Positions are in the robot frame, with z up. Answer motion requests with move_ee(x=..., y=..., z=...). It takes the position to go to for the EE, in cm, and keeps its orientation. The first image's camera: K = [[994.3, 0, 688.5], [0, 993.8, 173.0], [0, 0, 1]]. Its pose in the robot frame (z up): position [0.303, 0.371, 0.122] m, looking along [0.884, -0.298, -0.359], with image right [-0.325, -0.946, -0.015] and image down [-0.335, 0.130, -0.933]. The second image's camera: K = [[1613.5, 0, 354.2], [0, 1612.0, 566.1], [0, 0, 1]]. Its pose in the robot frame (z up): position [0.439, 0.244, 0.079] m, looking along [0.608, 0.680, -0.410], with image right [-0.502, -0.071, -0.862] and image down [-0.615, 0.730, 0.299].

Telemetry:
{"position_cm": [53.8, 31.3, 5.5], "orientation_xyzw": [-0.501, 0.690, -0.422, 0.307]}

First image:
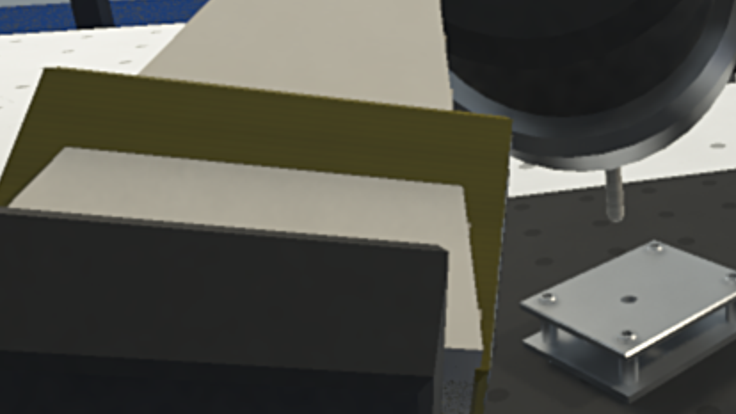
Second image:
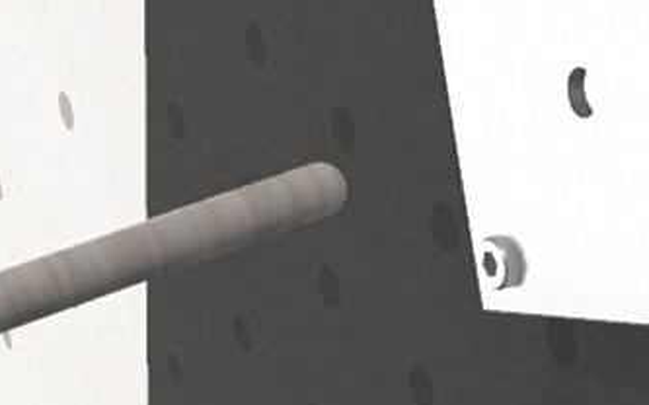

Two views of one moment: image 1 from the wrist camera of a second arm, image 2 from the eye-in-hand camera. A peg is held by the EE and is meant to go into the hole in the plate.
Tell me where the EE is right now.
[53.8, 31.3, 5.5]
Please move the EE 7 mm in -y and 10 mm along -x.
move_ee(x=52.8, y=30.6, z=5.5)
